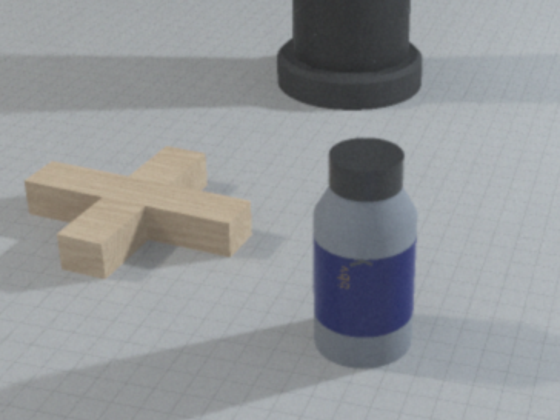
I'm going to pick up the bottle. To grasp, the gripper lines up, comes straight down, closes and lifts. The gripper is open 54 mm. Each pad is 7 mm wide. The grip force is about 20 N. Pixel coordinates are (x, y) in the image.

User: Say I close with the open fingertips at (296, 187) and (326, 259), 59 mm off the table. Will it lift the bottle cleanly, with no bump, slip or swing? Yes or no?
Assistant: No
